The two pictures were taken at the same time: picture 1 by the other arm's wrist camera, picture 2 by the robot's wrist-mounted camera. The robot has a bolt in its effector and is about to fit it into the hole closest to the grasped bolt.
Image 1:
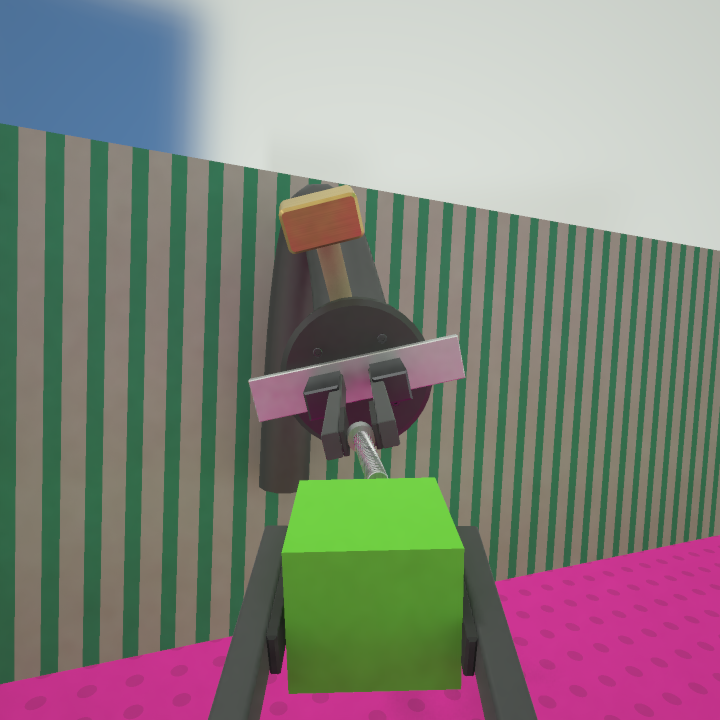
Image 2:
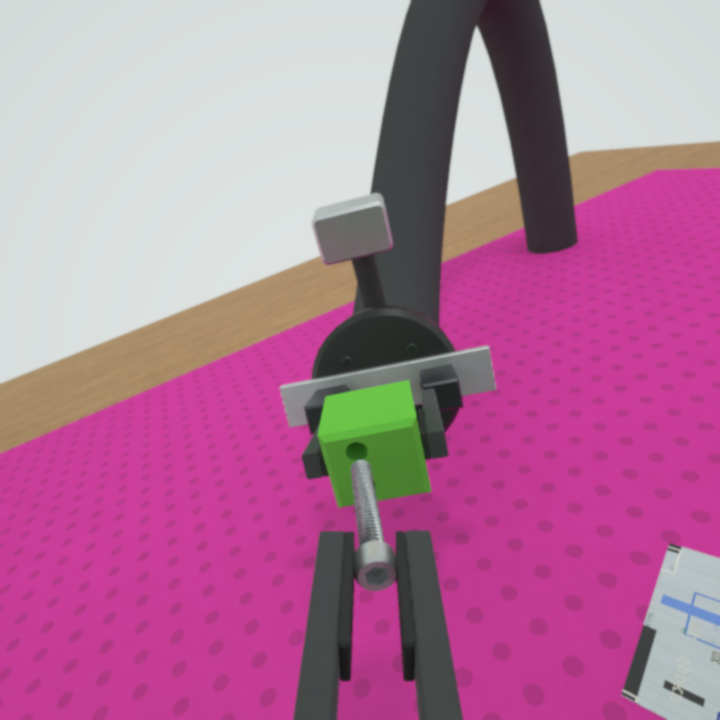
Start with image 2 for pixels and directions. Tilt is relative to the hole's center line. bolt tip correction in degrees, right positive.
6
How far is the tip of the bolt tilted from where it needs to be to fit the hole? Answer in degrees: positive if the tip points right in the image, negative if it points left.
-6°
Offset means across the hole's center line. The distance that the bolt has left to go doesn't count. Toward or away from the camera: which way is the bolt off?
Toward the camera
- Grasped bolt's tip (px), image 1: x=378, y=482
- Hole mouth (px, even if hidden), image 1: x=387, y=503
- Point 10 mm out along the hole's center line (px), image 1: x=384, y=485
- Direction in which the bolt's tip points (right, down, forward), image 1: [0.11, 0.15, -0.98]
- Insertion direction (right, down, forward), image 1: [0.01, 0.17, -0.99]
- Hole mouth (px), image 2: x=356, y=451
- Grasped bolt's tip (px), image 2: x=360, y=468
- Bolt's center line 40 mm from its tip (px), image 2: x=376, y=573
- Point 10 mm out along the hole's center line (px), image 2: x=355, y=470
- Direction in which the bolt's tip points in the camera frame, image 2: [-0.08, -0.34, 0.94]
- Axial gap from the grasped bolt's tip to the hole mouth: 10.4 mm
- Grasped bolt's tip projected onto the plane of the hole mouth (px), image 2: x=361, y=449
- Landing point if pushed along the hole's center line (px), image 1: x=380, y=501
